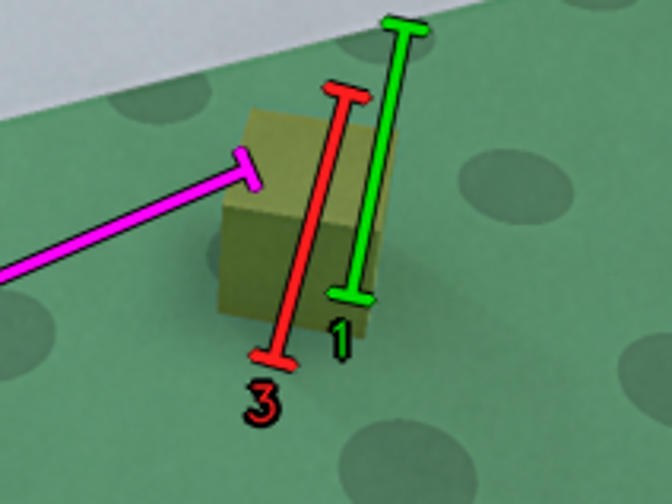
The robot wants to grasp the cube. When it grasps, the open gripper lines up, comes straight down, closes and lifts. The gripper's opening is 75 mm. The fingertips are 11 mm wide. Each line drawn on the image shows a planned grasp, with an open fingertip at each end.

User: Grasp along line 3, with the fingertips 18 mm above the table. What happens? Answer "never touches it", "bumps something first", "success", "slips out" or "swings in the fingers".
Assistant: success
